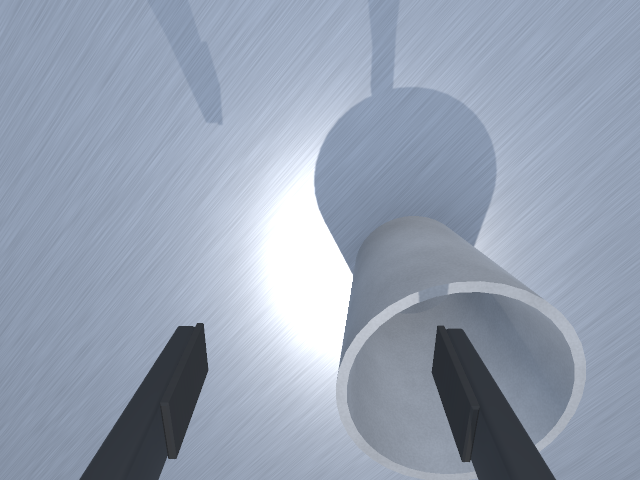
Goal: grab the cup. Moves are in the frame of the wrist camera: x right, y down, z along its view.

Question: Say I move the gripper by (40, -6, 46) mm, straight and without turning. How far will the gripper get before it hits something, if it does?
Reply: About 46 mm

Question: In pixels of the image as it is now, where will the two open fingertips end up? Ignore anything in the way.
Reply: (343, 302) and (510, 304)

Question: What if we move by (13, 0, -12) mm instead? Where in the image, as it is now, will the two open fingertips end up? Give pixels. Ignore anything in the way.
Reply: (246, 357) and (497, 360)

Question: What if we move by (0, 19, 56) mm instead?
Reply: (241, 360) and (398, 362)
